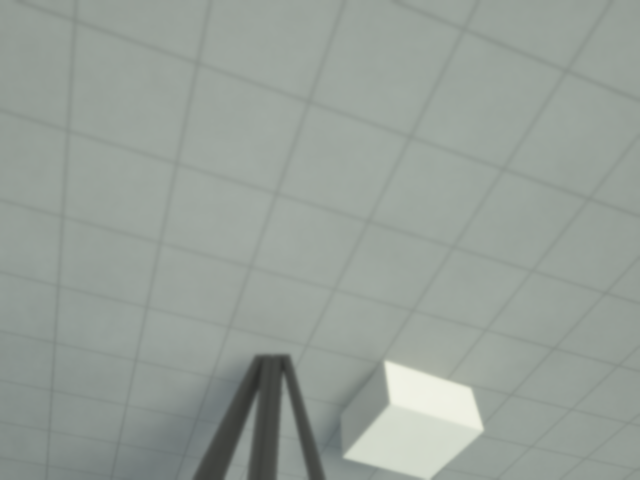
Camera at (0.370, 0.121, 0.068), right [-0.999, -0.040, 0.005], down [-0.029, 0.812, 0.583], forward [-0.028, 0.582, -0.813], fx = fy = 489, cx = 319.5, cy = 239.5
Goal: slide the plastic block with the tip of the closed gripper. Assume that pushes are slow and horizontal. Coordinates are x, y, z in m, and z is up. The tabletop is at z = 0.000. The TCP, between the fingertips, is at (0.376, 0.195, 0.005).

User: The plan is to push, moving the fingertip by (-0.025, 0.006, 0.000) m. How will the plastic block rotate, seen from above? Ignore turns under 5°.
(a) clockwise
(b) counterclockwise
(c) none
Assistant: a

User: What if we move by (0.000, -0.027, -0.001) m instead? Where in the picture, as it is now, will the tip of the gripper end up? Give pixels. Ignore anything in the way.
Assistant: (271, 243)

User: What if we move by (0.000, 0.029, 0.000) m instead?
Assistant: (275, 448)

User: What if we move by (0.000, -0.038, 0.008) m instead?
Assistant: (264, 221)
